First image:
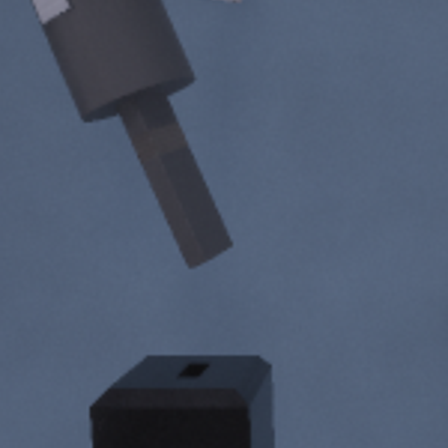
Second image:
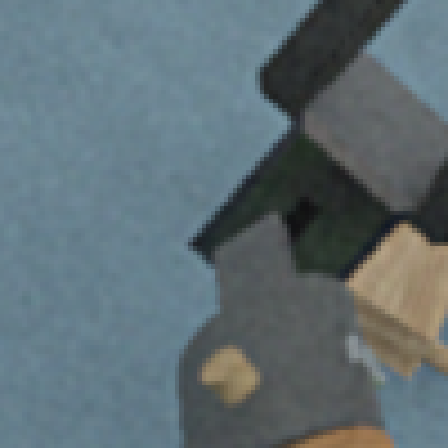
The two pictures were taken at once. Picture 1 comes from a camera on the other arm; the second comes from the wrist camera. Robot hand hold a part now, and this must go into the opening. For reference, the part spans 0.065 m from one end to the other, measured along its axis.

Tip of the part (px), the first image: (212, 257)
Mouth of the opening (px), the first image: (192, 370)
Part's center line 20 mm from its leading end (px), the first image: (138, 92)
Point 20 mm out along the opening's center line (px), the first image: (187, 192)
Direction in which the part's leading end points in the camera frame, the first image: [0.40, 0.90, 0.15]
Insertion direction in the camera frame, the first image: [0.01, 0.99, 0.12]
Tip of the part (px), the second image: (249, 239)
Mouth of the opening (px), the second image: (291, 228)
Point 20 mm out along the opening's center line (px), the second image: (244, 287)
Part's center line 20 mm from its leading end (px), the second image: (265, 346)
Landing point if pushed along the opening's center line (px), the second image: (279, 204)
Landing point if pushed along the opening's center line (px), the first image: (215, 372)

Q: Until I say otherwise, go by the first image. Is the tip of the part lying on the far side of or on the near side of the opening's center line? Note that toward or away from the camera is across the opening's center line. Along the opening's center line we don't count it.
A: Near side

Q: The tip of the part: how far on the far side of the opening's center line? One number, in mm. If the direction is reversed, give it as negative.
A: -2

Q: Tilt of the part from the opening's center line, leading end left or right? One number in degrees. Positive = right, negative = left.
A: +23

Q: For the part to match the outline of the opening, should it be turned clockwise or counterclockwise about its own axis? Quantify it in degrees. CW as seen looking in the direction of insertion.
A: 16° counterclockwise

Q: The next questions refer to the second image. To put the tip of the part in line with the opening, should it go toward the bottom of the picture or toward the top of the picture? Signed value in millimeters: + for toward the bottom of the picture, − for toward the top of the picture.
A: +3

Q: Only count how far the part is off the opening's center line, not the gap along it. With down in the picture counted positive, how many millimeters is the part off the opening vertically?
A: -3 mm
